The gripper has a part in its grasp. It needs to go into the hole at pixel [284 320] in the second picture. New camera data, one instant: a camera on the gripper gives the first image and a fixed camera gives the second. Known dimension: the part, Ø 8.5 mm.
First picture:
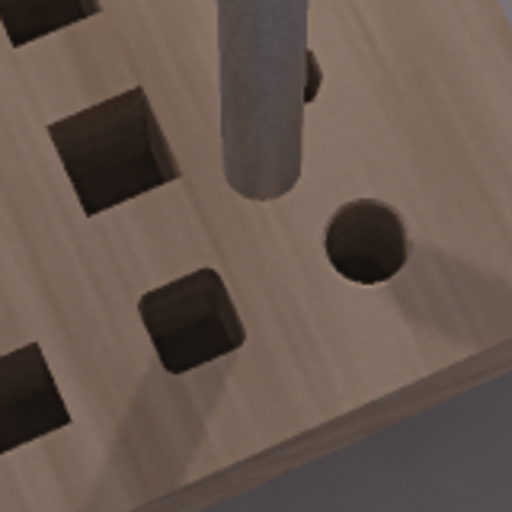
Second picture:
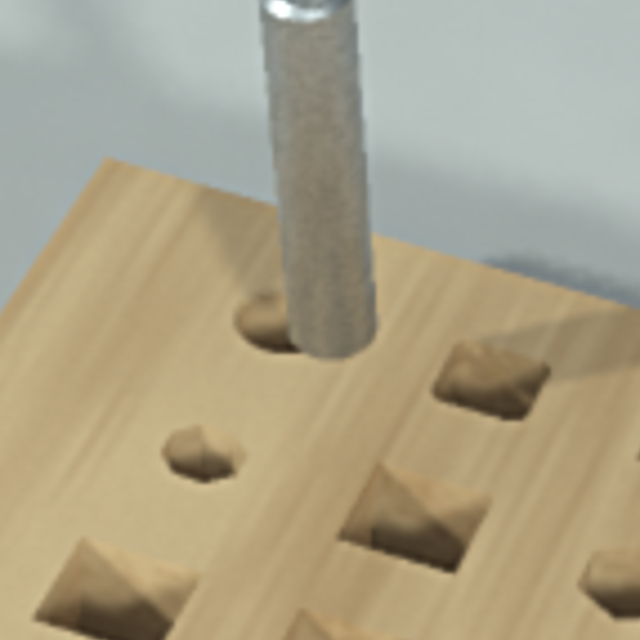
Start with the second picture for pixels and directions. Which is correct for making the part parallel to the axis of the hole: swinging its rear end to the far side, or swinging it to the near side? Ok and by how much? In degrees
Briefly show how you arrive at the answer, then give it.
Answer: If it were straight, the part would be seen about 49° from end-on
It's seen about 42° from end-on
Its rear end leans 49 - 42 = 7° to the near side, so its bottom points to the far side
So: 7° to the far side
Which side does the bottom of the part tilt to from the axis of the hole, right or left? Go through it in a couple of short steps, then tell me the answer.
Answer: Bottom at (333, 333)
30 mm back along its center line: (315, 109)
If it were straight, that would be at (355, 81)
The difference has a component of 37.1 px left
At about 11.11 px/mm, that's 37.1 / 11.11 = 3.3 mm
Its rear end leans asin(3.3 / 30) = 6° that way, so its bottom points right
So: Right
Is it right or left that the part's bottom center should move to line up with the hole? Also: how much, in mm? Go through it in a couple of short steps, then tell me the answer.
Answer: Bottom at (333, 333), hole at (284, 320)
Gap along the axis ≈ 9.3 mm
Pushed straight in, it lands at (327, 406)
Its miss has a component of 49.3 px right
Scale that way ≈ 10.31 px/mm
Offset = 49.3 / 10.31 = 4.8 mm
So: 4.8 mm left
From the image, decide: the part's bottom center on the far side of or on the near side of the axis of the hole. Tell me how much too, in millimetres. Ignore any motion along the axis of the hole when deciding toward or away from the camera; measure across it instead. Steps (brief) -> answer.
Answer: The second picture: bottom at (333, 333), hole at (284, 320)
The first picture: bottom at (262, 168), hole at (367, 242)
Let g be the gap along the axis, d the offset away from the second picture's camera, and s the offset to the right in the second picture
s ≈ 4.8 mm
In the second picture it looks -0.9 mm out along the axis: 0.76 g + 0.65 d = -0.9
In the first picture it looks -12.8 mm across the axis (right is positive): 0.82 d - 0.57 s = -12.8
Solving: g = 9.3 mm, d = -12.3 mm
So: 12.3 mm to the near side
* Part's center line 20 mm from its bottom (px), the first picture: (262, 79)
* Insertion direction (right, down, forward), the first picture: [-0.01, 0.24, 0.97]
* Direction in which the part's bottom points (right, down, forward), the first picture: [0.00, 0.41, 0.91]
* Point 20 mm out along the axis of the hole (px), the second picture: (296, 160)
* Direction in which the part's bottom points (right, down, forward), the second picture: [0.08, 0.65, 0.75]
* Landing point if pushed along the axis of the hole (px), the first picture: (261, 191)
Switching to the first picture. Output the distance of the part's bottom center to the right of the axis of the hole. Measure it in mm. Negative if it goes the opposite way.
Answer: -11.8
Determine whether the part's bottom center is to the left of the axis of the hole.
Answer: Yes
